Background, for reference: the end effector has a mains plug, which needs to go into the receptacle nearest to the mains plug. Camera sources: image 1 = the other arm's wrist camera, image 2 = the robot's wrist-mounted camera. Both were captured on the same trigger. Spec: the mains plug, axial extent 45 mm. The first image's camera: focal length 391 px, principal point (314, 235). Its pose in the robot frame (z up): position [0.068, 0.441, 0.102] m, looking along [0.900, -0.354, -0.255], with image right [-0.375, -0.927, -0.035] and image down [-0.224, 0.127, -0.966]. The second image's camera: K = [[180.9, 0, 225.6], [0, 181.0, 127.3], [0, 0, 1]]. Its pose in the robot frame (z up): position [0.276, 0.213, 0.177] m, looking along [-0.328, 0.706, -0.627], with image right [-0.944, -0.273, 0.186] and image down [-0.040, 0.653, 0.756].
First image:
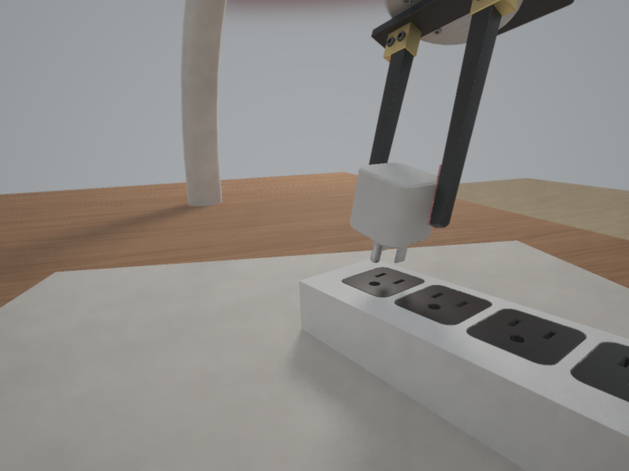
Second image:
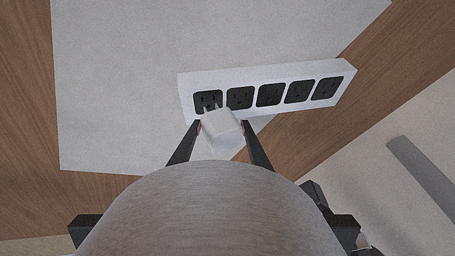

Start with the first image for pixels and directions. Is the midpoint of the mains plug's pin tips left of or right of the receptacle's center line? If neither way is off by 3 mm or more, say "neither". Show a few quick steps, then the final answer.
Tip at (382, 258), receptacle at (382, 280)
Gap along the axis ≈ 12.0 mm
Pushed straight in, it lands at (382, 280)
Its miss has a component of 0.1 px right
Scale that way ≈ 1.98 px/mm
Offset = 0.1 / 1.98 = 0.1 mm
Answer: neither
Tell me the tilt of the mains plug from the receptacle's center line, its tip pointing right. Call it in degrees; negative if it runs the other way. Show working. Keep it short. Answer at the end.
Tip at (382, 258)
30 mm back along its center line: (394, 203)
If it were straight, that would be at (383, 199)
The difference has a component of 11.2 px right
At about 2.13 px/mm, that's 11.2 / 2.13 = 5.3 mm
Its rear end leans asin(5.3 / 30) = 10° that way, so its tip points left
Answer: -10
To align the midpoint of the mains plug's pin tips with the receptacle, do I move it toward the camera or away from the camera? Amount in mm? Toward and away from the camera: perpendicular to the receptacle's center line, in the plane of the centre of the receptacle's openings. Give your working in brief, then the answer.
The first image: tip at (382, 258), receptacle at (382, 280)
The second image: tip at (210, 110), receptacle at (208, 102)
Let g be the gap along the axis, d the offset away from the first image's camera, and s the offset to the right in the first image
s ≈ 0.0 mm
In the first image it looks 11.2 mm out along the axis: 0.93 g + 0.37 d = 11.2
In the second image it looks 8.1 mm out along the axis: 0.67 g - 0.58 d - 0.46 s = 8.1
Solving: g = 12.1 mm, d = 0.0 mm
Answer: 0.0 mm
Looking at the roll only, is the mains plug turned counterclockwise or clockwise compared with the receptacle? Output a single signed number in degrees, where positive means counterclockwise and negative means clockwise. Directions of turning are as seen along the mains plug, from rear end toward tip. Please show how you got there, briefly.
Across its tip, its midline runs from (373, 252) to (393, 264)
Matched to the receptacle, that would run from (373, 252) to (393, 264)
So it's rolled about 0°
Answer: 0
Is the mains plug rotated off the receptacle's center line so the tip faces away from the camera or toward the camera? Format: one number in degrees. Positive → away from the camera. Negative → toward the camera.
9
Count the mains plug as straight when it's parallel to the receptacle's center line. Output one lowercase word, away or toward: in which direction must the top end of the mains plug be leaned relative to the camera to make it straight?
away
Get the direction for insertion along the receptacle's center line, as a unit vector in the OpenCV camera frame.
[0.04, 0.97, 0.26]
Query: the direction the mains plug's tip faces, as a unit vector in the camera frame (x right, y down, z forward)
[-0.11, 0.90, 0.42]
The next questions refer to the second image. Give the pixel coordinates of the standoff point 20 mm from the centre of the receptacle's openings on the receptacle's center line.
(211, 115)
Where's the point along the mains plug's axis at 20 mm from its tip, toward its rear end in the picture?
(217, 123)
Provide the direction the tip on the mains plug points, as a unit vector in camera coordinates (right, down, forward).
[-0.41, -0.70, 0.59]
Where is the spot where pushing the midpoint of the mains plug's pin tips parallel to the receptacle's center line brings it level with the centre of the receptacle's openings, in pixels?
(208, 102)
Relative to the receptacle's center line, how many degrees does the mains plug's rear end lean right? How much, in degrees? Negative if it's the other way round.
13
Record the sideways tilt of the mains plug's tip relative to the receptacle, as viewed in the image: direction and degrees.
Left, 13°
